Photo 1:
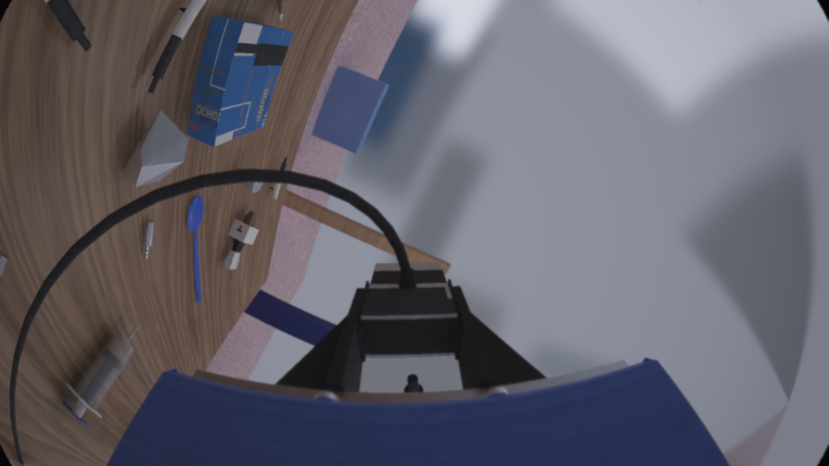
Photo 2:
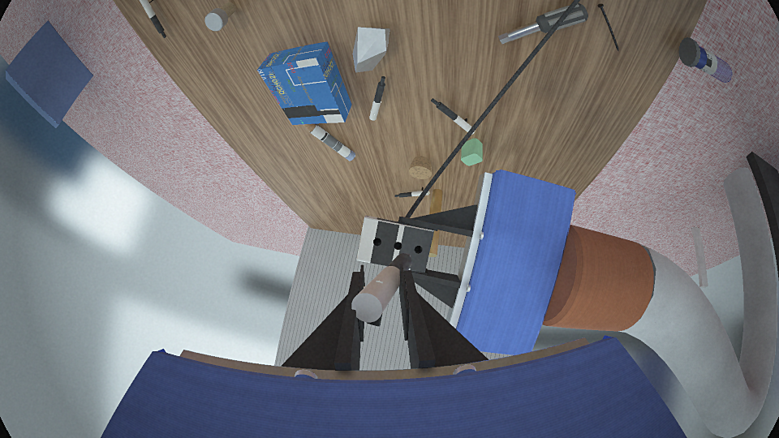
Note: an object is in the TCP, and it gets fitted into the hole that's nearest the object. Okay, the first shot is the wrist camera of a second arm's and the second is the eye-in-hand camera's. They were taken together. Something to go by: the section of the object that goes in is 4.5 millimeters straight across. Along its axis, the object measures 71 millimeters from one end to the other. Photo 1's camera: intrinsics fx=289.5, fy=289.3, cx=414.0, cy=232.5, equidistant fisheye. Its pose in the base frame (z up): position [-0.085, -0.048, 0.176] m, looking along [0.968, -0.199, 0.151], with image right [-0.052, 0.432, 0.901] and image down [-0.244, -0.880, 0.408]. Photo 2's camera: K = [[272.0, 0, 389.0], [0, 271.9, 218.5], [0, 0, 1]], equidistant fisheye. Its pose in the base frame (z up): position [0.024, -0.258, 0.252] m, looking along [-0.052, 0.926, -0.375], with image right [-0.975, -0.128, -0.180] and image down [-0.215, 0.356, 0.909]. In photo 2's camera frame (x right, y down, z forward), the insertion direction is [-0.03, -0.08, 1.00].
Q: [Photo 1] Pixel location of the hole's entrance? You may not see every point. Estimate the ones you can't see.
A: x=408, y=324

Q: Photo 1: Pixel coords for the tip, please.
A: x=412, y=378

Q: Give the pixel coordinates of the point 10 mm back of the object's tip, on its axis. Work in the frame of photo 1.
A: x=413, y=390

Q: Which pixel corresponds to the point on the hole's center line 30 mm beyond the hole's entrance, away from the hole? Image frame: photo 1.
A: x=410, y=382

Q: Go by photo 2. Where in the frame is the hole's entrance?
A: x=398, y=245

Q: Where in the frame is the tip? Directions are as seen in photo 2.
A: x=406, y=257

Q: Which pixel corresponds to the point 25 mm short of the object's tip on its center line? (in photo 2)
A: x=397, y=268

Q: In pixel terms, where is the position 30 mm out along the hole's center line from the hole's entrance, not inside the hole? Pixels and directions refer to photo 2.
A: x=401, y=256

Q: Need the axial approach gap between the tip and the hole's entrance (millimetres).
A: 24.3

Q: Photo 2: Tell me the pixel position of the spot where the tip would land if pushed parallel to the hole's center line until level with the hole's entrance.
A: x=403, y=248

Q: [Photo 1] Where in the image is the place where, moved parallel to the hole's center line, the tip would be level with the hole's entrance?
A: x=411, y=329

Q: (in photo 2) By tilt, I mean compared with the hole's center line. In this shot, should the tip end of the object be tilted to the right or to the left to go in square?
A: It should be tilted to the left.

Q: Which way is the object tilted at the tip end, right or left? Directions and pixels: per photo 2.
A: Right

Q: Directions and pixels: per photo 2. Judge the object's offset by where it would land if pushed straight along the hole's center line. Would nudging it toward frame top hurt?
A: No

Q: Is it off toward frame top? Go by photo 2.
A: No
